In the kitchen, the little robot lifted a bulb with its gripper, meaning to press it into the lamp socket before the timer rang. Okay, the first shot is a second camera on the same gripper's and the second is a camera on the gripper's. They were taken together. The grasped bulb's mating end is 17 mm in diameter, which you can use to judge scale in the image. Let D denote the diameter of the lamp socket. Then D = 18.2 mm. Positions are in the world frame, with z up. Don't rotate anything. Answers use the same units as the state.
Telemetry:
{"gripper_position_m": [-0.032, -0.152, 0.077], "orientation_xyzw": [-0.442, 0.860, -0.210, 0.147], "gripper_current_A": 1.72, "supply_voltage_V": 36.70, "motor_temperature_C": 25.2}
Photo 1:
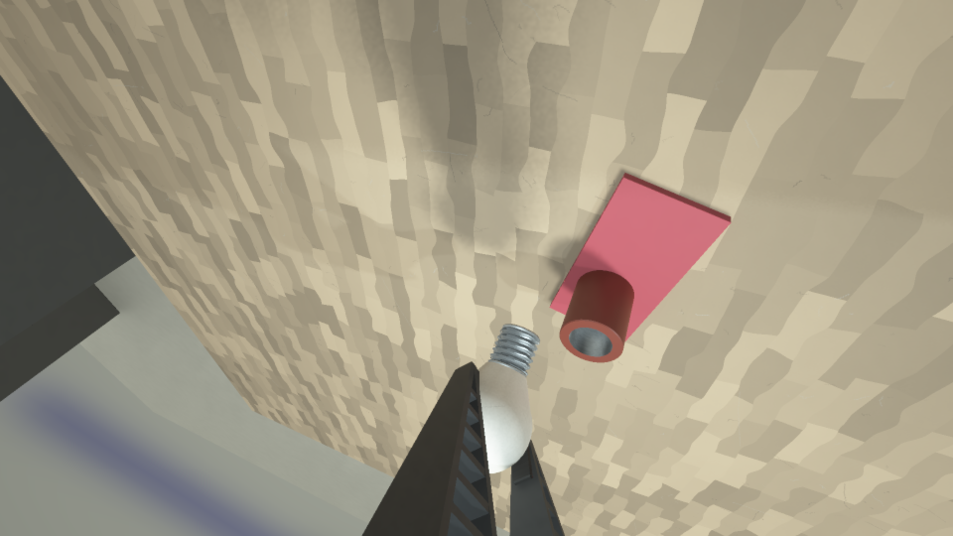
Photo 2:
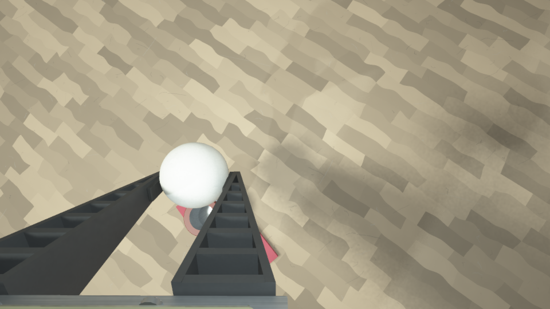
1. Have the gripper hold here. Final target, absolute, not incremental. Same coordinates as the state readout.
[-0.032, -0.152, 0.077]
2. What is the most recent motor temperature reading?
25.2 C
